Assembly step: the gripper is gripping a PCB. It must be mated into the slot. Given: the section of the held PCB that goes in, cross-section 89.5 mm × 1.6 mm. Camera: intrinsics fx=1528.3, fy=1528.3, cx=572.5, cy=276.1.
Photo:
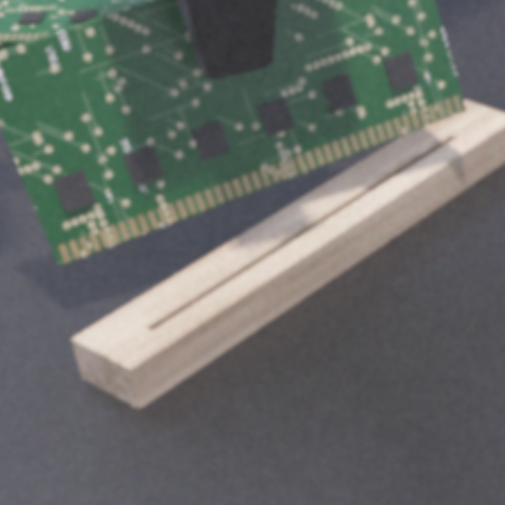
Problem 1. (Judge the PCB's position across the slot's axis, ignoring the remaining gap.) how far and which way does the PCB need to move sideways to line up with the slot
8 mm right
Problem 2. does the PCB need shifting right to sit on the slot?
yes
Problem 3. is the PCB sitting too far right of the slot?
no
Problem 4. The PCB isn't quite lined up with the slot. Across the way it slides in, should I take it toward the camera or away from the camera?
toward
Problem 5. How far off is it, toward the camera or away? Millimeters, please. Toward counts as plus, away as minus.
-4 mm
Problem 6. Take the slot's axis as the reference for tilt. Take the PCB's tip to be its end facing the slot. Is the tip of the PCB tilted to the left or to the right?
The tip is tilted to the right.
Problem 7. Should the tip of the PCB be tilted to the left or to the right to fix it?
The tip should be tilted to the left.
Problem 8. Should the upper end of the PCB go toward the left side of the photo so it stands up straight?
No
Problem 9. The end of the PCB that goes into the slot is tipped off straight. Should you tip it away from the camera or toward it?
away
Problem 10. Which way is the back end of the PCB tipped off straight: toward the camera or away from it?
The back end is tipped away from the camera.
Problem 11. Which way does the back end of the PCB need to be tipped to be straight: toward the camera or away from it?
The back end needs to be tipped toward the camera.
